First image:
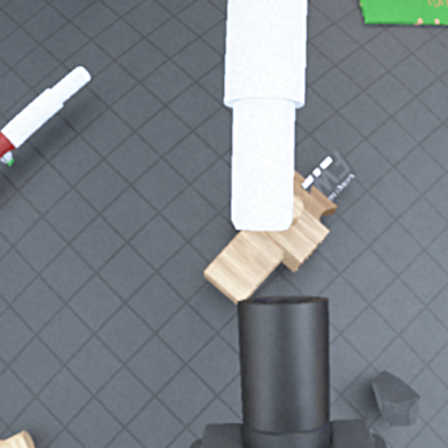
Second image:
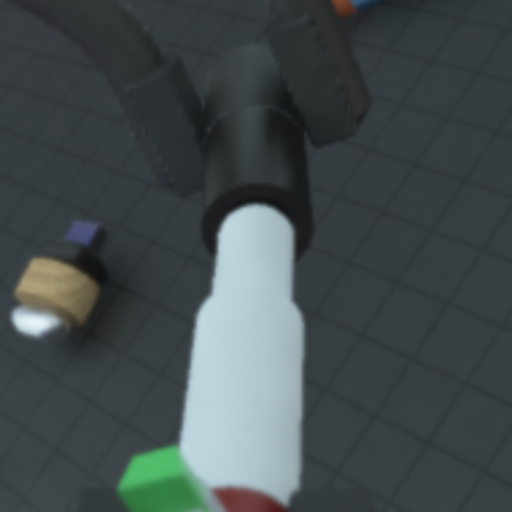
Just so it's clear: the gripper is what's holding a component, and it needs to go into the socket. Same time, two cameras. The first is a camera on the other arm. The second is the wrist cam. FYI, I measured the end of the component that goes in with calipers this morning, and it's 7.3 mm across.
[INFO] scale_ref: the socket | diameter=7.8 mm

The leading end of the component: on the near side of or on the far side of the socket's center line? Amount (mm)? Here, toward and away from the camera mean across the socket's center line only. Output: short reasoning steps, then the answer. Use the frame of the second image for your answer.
The second image: tip at (257, 231), socket at (257, 229)
The first image: tip at (261, 228), socket at (282, 299)
Let g be the gap along the axis, d the offset away from the second image's camera, and s the offset to the right in the second image
s ≈ 0.0 mm
In the second image it looks 0.2 mm out along the axis: 0.58 g + 0.81 d = 0.2
In the first image it looks 8.9 mm out along the axis: 1.0 g + 0.09 d + 0.04 s = 8.9
Solving: g = 9.5 mm, d = -6.5 mm
Answer: near side, 6.5 mm
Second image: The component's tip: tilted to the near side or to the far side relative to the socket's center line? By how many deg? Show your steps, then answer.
If it were straight, the component would be seen about 36° from end-on
It's seen about 34° from end-on
Its rear end leans 36 - 34 = 2° to the near side, so its tip points to the far side
Answer: far side, 2°
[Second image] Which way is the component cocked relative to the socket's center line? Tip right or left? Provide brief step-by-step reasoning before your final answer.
Tip at (257, 231)
30 mm back along its center line: (241, 436)
If it were straight, that would be at (264, 446)
The difference has a component of 22.3 px left
At about 12.29 px/mm, that's 22.3 / 12.29 = 1.8 mm
Its rear end leans asin(1.8 / 30) = 3° that way, so its tip points right
Answer: right
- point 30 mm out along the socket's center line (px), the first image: (278, 82)
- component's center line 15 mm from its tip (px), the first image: (264, 109)
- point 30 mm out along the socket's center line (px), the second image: (263, 421)
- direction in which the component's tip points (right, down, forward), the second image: [0.05, -0.68, 0.73]
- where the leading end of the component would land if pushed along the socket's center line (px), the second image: (255, 179)
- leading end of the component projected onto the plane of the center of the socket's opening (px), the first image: (264, 305)
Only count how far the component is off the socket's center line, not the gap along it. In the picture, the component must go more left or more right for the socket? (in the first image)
More right
